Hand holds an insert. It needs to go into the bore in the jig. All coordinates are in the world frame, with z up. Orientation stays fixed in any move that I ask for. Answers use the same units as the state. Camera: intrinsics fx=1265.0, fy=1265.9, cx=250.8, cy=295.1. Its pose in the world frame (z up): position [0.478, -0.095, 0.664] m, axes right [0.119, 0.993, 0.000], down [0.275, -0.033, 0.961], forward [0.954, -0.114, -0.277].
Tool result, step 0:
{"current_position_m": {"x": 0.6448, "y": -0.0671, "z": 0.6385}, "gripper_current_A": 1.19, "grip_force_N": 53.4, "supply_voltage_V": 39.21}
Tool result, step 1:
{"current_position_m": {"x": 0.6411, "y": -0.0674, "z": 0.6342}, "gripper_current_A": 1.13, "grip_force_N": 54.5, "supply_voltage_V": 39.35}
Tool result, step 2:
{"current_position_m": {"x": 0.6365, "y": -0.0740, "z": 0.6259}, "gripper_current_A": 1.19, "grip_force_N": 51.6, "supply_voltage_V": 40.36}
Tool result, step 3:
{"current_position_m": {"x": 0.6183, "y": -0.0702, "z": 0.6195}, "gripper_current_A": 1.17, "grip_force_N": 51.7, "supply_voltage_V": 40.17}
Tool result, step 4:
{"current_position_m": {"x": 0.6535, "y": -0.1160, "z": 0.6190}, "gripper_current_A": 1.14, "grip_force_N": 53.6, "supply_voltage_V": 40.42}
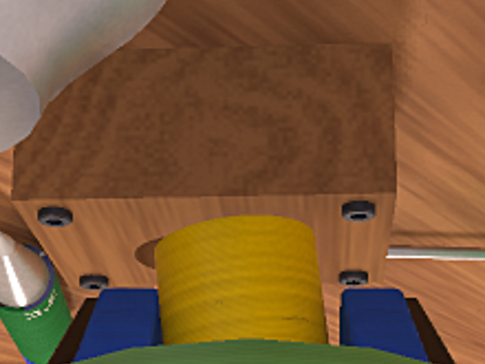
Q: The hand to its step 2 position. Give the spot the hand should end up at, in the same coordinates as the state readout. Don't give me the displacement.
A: {"x": 0.6365, "y": -0.0740, "z": 0.6259}

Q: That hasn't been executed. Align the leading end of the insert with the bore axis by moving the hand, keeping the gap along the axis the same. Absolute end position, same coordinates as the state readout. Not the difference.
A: {"x": 0.6857, "y": -0.1256, "z": 0.6190}
